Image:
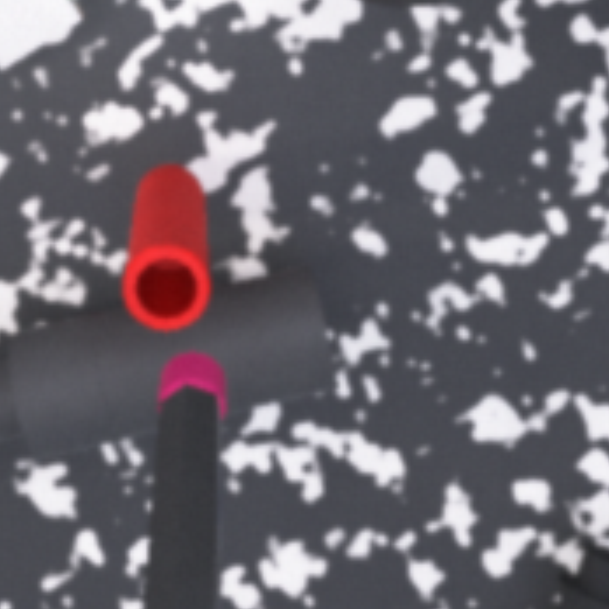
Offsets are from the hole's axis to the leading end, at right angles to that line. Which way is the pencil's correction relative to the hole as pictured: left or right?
Left
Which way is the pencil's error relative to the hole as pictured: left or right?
Right
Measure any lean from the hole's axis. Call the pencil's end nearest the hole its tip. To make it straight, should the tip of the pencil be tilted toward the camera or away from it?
The tip should be tilted 9° away from the camera.
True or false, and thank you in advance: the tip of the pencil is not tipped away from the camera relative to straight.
True
